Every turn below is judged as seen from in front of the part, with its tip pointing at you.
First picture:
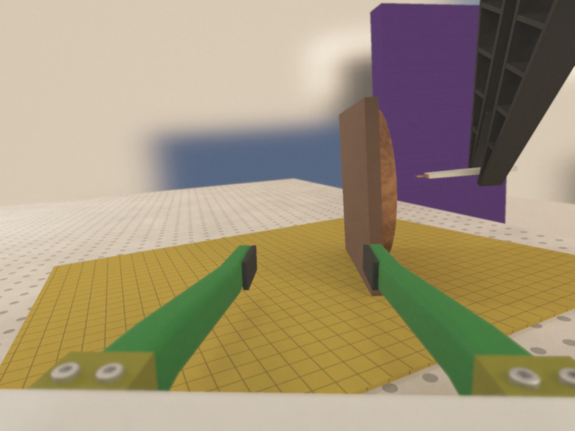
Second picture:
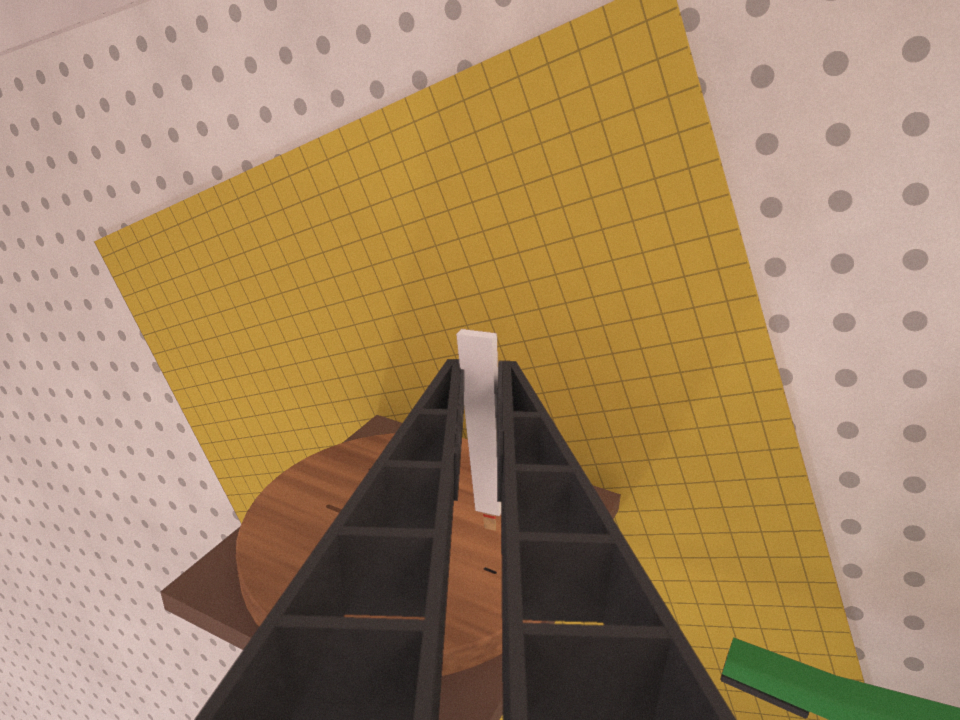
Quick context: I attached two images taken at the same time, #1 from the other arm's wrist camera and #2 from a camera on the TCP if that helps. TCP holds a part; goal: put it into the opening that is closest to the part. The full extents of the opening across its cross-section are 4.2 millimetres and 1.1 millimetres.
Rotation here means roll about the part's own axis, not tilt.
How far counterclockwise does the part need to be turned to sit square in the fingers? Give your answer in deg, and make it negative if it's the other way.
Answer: -23
